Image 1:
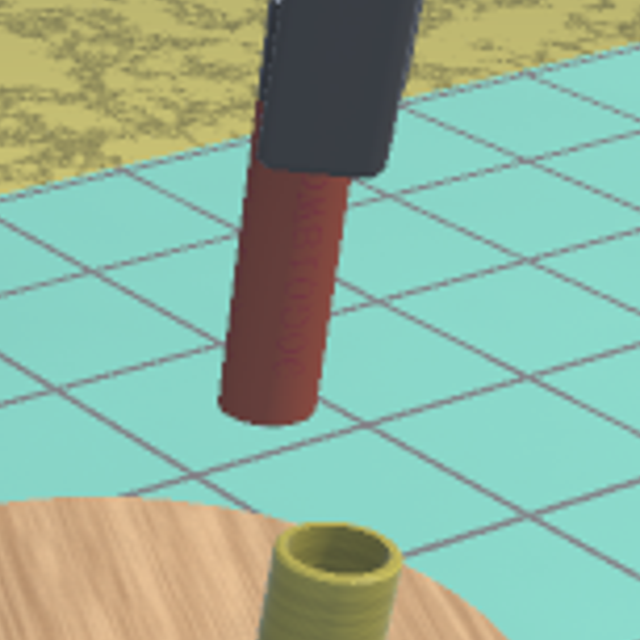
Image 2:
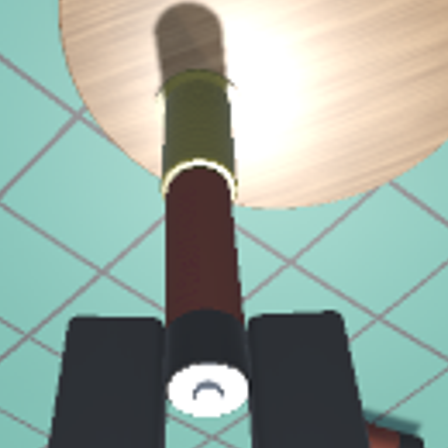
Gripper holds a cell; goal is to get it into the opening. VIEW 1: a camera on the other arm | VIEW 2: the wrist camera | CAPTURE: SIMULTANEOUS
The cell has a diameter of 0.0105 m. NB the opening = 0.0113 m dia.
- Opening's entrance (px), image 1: (338, 549)
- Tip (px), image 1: (266, 408)
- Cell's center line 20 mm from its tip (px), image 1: (291, 231)
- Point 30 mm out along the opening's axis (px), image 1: (389, 296)
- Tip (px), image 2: (198, 194)
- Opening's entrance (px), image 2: (199, 190)
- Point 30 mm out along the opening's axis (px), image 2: (200, 300)
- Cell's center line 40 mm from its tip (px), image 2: (207, 368)
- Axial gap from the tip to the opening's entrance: 15.6 mm
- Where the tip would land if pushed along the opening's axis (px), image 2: (197, 143)
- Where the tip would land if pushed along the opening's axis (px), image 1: (244, 535)
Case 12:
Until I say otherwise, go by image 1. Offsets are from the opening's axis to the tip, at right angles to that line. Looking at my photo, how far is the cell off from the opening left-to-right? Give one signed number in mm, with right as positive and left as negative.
-10.4 mm
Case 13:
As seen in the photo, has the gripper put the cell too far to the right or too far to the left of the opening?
It has put it too far to the left.
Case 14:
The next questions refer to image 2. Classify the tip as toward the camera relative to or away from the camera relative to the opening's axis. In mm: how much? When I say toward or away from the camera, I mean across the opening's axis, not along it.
Toward, 10.4 mm
